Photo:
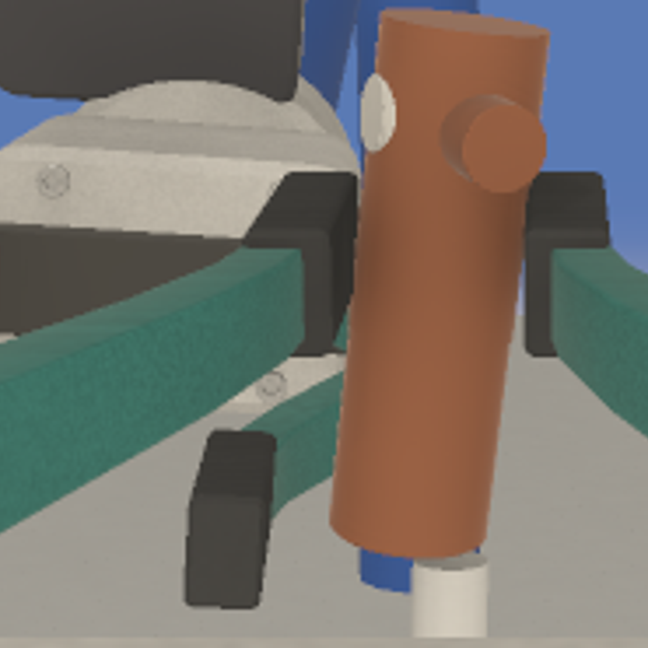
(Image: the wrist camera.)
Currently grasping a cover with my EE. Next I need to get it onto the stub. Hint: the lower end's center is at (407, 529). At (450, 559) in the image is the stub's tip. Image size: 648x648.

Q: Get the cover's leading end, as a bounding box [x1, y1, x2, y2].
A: [328, 501, 486, 560]
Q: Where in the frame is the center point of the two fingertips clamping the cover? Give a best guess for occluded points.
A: (444, 226)
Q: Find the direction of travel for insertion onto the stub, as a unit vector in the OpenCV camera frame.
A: [-0.03, 0.99, 0.11]
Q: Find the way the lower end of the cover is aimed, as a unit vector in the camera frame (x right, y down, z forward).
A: [-0.12, 0.97, 0.20]
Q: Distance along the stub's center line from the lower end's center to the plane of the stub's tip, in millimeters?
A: 3.1 mm
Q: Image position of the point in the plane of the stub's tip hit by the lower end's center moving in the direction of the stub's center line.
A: (406, 563)
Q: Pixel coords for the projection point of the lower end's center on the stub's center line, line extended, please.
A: (451, 526)
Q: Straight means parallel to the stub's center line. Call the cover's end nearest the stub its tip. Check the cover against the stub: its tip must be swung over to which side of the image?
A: Right
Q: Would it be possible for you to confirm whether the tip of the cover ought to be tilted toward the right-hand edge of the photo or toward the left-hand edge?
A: It ought to be tilted toward the right-hand edge.
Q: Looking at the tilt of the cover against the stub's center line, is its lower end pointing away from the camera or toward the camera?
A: Away
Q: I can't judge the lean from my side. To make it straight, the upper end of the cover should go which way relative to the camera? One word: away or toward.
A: away
